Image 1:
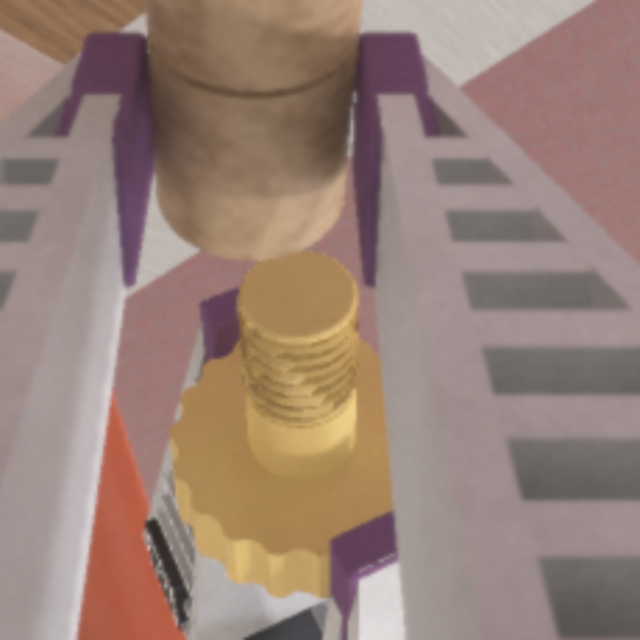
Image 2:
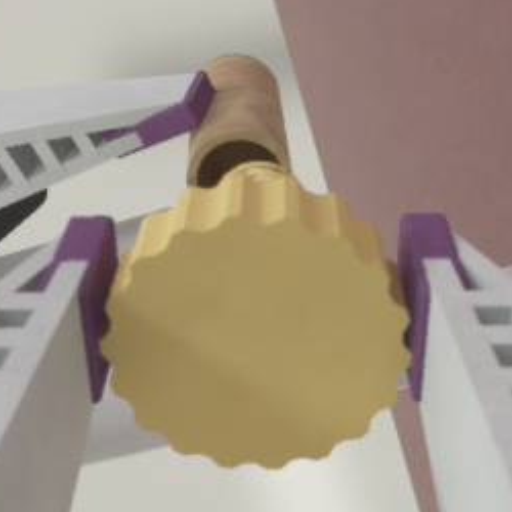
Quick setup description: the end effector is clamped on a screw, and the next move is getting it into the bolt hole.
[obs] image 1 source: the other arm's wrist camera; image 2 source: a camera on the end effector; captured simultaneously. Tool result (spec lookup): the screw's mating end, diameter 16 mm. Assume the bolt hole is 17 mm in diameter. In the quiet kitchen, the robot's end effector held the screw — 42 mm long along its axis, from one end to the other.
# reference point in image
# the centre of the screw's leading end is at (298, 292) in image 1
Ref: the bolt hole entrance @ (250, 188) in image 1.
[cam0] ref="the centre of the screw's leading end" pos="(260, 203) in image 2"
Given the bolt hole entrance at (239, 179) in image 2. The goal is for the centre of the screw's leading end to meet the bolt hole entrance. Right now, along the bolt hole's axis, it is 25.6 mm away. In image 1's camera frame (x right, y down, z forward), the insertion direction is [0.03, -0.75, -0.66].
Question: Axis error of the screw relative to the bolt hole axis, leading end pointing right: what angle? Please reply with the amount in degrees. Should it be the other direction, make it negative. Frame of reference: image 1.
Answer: -3

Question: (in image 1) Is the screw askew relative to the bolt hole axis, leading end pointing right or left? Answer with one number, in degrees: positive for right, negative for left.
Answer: -3

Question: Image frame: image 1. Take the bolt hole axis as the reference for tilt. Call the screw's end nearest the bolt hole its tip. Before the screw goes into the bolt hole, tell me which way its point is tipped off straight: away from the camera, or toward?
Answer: Away

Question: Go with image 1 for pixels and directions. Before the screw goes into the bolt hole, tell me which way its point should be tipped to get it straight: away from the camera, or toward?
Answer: Toward

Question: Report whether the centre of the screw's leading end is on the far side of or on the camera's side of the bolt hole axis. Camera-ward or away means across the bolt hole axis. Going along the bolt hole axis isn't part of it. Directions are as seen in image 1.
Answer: far side
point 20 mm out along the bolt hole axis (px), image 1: (248, 302)
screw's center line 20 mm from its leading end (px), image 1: (300, 387)
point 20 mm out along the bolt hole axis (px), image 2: (242, 231)
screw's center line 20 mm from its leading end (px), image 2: (258, 264)
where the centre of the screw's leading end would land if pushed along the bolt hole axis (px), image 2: (254, 139)
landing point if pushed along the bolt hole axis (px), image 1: (306, 149)

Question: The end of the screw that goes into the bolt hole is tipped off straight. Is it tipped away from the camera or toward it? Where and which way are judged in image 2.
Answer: away

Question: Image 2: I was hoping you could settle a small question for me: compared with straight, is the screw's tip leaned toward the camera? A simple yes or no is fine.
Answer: No

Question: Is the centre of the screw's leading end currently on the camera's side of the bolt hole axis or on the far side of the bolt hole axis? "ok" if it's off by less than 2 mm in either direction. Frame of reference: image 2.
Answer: camera's side

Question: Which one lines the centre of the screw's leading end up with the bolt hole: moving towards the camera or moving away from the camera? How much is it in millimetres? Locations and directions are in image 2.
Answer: 8.3 mm away
